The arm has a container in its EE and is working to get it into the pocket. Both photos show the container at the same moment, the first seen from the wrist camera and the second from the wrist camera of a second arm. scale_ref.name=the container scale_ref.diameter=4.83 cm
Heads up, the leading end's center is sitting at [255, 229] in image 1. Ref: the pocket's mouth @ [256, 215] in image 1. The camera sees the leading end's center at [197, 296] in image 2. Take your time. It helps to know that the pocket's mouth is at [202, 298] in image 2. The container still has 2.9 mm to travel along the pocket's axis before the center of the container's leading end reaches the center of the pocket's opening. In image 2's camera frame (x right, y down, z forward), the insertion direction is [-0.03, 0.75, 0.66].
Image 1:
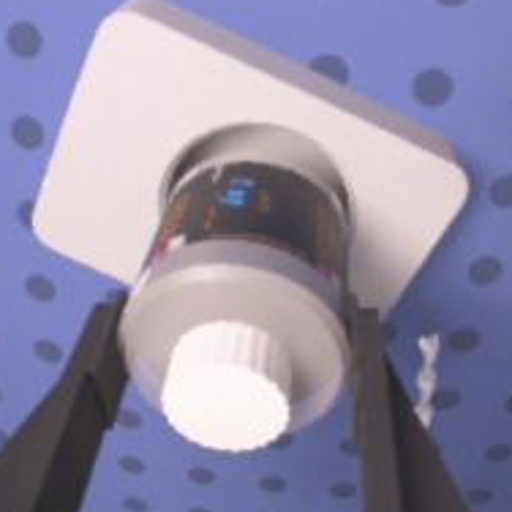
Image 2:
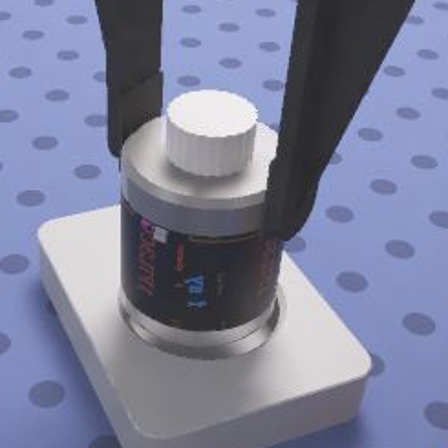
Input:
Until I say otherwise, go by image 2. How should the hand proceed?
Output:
Move the container 2 mm right and 2 mm away from the camera. Then slide it straight in.
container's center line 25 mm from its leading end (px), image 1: [245, 285]
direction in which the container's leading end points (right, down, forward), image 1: [0.00, -0.42, 0.91]
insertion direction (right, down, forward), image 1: [0.00, -0.42, 0.91]
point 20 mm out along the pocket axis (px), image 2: [206, 249]
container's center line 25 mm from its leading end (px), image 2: [202, 233]
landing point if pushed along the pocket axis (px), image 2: [196, 303]
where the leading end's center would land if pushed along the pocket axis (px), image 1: [256, 224]
